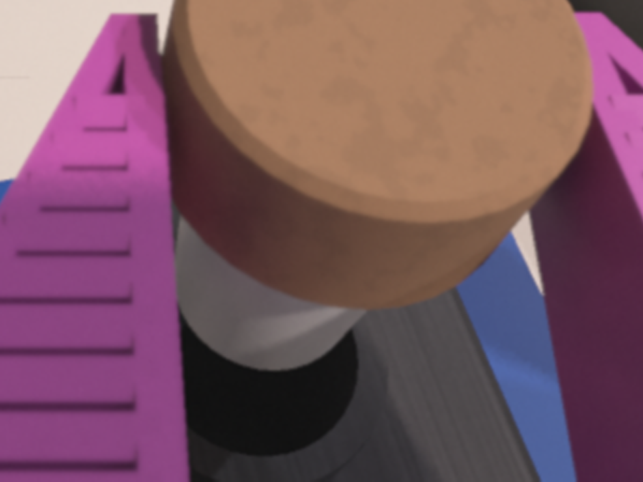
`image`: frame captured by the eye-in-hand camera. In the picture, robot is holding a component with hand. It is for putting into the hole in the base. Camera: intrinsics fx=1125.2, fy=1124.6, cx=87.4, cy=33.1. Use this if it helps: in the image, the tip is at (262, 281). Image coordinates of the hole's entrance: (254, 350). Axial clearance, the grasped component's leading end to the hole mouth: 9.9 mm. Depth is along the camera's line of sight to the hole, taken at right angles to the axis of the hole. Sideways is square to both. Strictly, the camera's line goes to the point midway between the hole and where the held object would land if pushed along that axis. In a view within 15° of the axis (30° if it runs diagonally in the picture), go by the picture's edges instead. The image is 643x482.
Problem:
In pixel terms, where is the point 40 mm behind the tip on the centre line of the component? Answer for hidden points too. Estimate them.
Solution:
(364, 66)
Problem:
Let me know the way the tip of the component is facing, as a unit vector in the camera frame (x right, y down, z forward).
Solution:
[-0.07, 0.59, 0.80]
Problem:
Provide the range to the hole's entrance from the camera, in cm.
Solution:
13.1 cm
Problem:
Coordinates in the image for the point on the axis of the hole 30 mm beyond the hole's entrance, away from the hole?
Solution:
(290, 230)
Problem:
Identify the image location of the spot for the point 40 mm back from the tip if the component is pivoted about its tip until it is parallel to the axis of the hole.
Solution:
(321, 69)
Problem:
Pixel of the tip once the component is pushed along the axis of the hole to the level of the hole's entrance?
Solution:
(252, 317)
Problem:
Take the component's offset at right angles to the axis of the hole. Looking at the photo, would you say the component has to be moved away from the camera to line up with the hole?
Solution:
No
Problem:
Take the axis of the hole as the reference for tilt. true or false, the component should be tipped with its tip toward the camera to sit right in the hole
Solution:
false
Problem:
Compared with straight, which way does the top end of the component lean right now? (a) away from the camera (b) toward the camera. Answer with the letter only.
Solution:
a
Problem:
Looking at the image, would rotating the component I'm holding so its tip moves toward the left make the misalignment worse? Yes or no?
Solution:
Yes
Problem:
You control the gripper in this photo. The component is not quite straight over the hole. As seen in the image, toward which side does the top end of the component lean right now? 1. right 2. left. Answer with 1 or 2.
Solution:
1
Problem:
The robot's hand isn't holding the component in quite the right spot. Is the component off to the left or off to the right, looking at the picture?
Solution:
It's off to the left.
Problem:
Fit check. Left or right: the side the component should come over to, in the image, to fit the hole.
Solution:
Right
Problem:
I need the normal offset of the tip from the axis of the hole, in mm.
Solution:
4 mm
